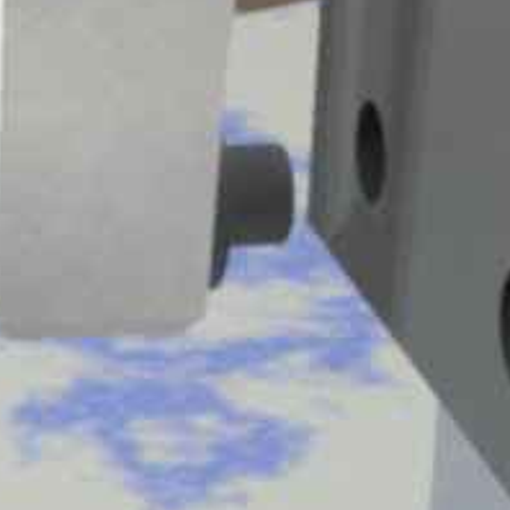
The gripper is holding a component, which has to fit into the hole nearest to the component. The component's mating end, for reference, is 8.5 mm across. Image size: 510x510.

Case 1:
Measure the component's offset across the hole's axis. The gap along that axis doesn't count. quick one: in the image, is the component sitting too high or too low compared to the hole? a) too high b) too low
b
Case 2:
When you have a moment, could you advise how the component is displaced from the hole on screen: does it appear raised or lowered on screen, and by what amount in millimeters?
Lowered, 3.2 mm
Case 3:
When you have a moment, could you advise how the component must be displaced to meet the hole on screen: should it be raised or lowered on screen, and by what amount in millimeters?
Raised, 3.2 mm
